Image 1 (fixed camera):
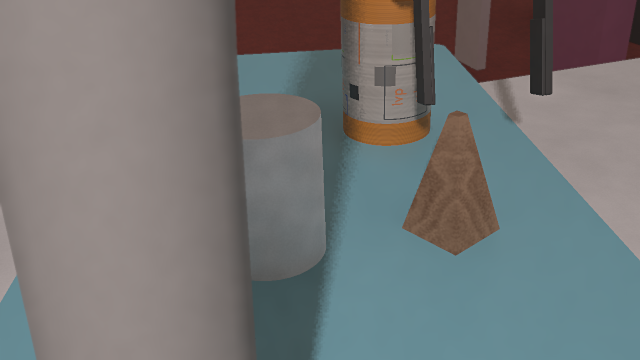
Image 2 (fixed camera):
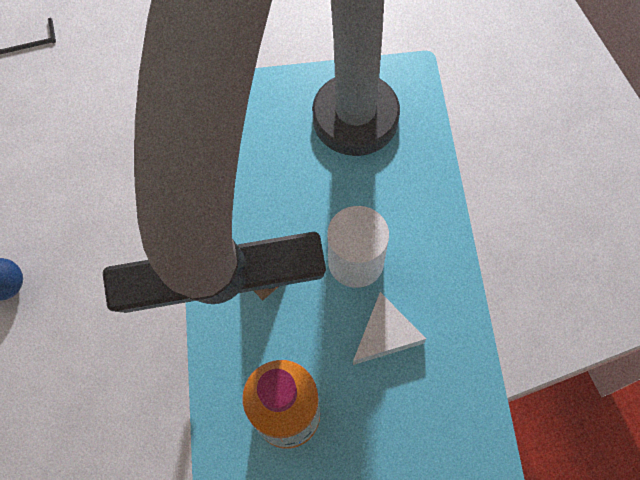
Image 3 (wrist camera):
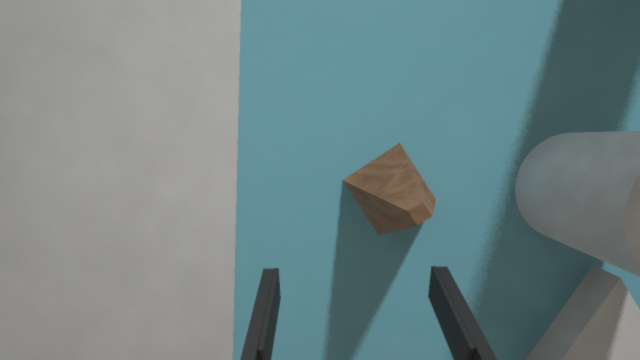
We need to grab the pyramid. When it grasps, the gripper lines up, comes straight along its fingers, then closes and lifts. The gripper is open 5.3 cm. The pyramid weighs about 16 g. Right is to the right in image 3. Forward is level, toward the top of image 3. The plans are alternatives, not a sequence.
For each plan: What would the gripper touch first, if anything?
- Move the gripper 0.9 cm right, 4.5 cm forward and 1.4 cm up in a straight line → Nothing
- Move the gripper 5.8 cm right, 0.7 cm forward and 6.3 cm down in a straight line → The pyramid
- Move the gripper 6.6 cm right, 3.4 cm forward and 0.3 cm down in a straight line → The pyramid
